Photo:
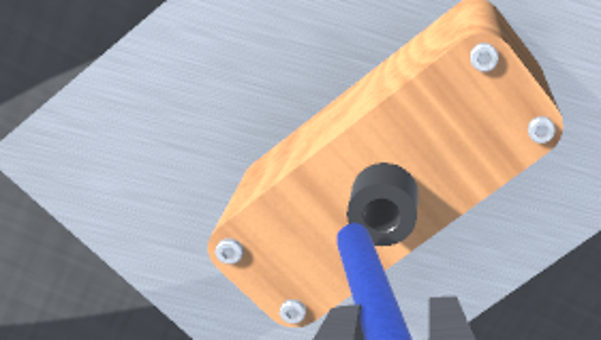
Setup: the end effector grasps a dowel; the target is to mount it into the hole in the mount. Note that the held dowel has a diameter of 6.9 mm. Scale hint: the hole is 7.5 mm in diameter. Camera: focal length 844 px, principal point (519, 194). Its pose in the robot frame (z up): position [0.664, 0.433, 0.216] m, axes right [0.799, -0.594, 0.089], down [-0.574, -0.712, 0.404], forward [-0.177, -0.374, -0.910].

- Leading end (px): (353, 239)
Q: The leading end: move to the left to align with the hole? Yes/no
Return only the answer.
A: No
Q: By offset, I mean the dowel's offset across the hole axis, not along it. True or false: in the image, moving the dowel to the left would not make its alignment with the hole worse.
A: False
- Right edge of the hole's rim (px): (399, 218)
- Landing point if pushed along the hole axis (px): (355, 230)
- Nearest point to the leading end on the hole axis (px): (380, 224)
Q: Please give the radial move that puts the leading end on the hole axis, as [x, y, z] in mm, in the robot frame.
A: [6.5, -0.9, 0.0]
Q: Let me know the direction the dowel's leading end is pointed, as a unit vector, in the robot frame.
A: [-0.23, 0.05, -0.97]
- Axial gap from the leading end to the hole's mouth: 4.4 mm
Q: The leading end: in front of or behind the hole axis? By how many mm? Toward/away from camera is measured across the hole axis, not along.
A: 4.3 mm behind
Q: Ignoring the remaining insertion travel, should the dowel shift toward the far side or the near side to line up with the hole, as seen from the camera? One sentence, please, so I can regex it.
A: It should shift toward the near side.
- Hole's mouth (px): (382, 215)
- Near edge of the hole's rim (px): (384, 199)
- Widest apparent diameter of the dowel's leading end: 34 px
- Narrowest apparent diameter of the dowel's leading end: 31 px
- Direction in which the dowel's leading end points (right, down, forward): [-0.30, -0.29, 0.91]
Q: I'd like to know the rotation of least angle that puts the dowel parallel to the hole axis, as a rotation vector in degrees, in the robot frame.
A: [-3, -13, 0]
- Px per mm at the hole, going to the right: 4.8
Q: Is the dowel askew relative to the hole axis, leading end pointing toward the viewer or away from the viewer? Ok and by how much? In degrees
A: 8° away
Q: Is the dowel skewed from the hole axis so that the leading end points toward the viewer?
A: No
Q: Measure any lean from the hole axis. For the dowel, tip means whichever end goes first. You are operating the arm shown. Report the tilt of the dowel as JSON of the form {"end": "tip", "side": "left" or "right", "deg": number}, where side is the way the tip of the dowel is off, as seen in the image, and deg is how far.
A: {"end": "tip", "side": "left", "deg": 11}
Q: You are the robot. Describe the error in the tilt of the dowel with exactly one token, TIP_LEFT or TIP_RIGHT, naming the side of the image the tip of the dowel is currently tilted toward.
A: TIP_LEFT
